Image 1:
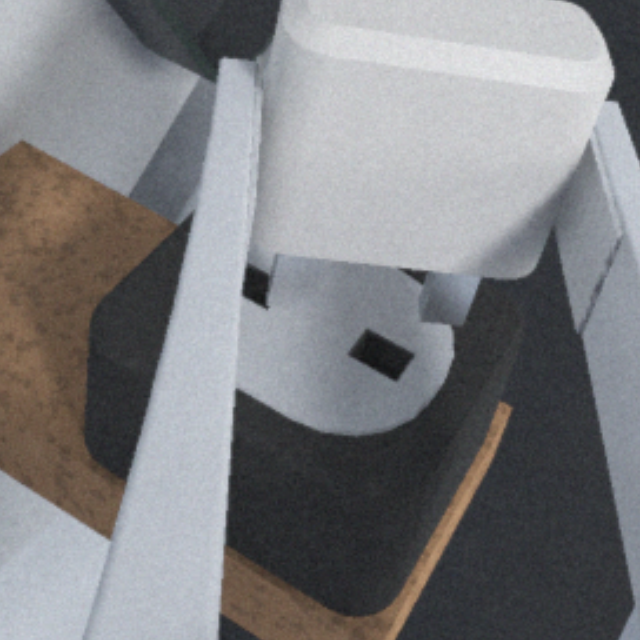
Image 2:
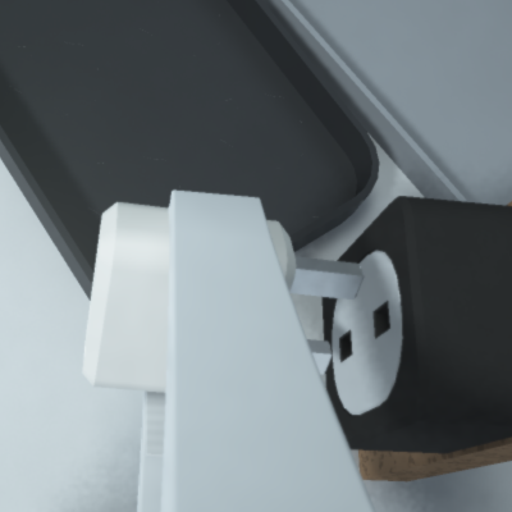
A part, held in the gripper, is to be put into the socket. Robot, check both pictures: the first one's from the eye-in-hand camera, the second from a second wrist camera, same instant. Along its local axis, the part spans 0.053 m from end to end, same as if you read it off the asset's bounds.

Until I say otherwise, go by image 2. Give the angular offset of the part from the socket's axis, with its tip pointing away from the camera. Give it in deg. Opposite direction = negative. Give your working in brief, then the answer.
If it were straight, the part would be seen about 71° from end-on
It's seen about 70° from end-on
Its back end leans 71 - 70 = 1° toward the camera, so its tip points away from the camera
Answer: 1
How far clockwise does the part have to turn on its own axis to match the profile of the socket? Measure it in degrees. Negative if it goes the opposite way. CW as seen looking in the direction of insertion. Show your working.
Across its tip, its midline runs from [323, 368] to [363, 270]
Matched to the socket, that would run from [320, 338] to [368, 301]
So it's rolled about 31° counterclockwise
Answer: 31
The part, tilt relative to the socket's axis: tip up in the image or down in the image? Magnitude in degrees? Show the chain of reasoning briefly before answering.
Tip at [342, 321]
50 mm back along its center line: [105, 297]
If it were straight, that would be at [104, 305]
The difference has a component of 7.7 px up in the image
At about 4.99 px/mm, that's 7.7 / 4.99 = 1.5 mm
Its back end leans asin(1.5 / 50) = 2° that way, so its tip points down in the image
Answer: Down, 2 degrees
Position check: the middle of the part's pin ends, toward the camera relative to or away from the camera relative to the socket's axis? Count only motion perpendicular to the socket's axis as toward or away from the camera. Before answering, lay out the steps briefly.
Image 2: tip at [342, 321], socket at [362, 333]
Image 1: tip at [365, 307], socket at [317, 319]
Let g be the gap along the axis, d the offset away from image 2's camera, and s the offset downward in image 2
s ≈ -2.4 mm
In image 2 it looks 4.2 mm out along the axis: 0.94 g + 0.35 d = 4.2
In image 1 it looks 6.4 mm across the axis (right is positive): -0.79 d - 0.62 s = 6.4
Solving: g = 6.8 mm, d = -6.2 mm
Answer: Toward
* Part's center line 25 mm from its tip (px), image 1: [403, 181]
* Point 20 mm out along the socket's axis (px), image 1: [337, 224]
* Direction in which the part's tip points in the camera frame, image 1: [-0.23, 0.80, 0.56]
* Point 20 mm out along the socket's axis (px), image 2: [274, 328]
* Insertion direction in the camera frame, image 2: [0.99, 0.08, 0.14]
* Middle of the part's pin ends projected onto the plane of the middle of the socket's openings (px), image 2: [373, 323]
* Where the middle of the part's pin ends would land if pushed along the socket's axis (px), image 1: [357, 338]
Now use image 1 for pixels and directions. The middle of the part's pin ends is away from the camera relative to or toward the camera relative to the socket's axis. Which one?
Toward
